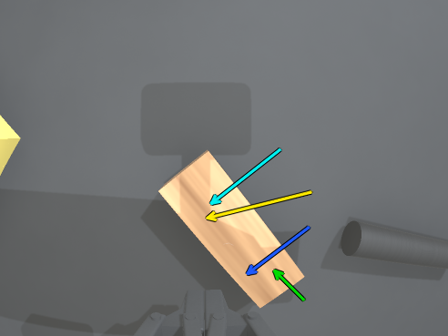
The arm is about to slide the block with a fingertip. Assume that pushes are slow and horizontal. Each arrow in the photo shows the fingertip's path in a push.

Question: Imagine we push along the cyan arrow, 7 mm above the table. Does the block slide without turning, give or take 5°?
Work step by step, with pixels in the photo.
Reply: The push goes from [279, 149] to [211, 203].
In the photo, it goes mostly left.
The center of mass is at [235, 231].
The push's line passes above the center of mass.
Pushing left, above the center of mass, turns it counterclockwise.
Answer: No.
